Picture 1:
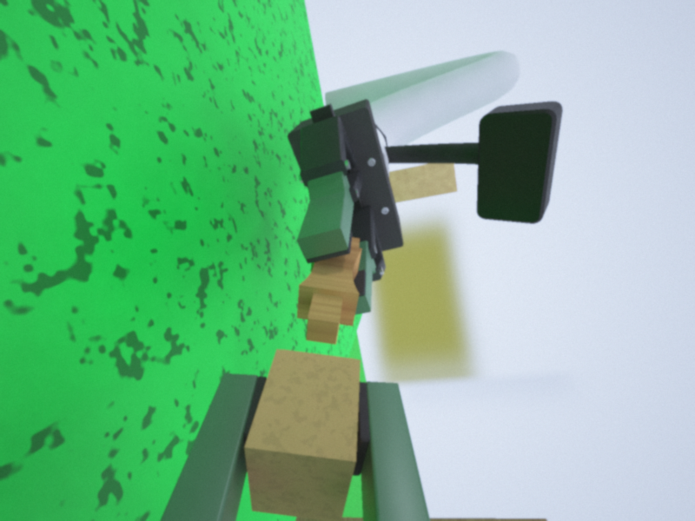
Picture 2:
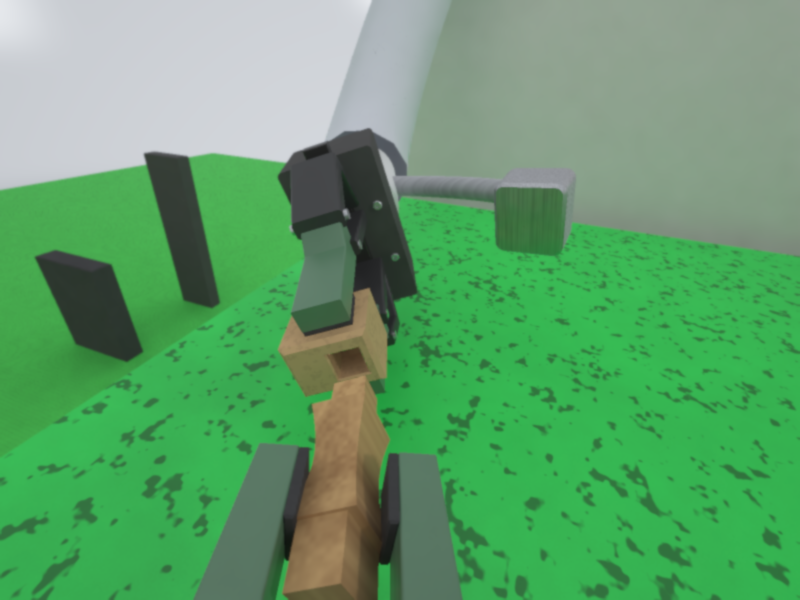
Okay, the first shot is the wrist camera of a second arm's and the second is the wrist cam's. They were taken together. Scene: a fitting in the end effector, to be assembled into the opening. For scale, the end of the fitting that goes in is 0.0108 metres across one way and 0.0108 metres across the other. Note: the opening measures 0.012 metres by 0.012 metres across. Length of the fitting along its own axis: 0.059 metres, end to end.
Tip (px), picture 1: (322, 332)
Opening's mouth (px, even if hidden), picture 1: (316, 373)
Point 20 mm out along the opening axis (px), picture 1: (324, 327)
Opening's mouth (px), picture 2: (348, 364)
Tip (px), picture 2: (356, 390)
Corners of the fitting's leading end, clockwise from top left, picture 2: (335, 383), (365, 375), (376, 397), (347, 404)
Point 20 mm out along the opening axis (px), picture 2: (342, 406)
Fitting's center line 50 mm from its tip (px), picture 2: (337, 558)
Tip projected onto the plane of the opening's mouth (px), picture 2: (359, 362)
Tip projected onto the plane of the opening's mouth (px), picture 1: (316, 364)

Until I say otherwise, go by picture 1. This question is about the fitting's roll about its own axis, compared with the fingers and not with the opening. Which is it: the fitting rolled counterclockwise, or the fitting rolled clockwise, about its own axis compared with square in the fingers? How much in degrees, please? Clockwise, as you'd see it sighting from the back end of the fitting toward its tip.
Counterclockwise, 25.4°

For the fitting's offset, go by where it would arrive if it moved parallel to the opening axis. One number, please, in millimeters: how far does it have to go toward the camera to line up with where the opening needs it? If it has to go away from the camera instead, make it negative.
-4 mm

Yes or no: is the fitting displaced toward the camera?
Yes

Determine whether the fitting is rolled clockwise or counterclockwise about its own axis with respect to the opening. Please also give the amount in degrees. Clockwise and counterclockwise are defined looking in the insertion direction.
Counterclockwise, 1.2°
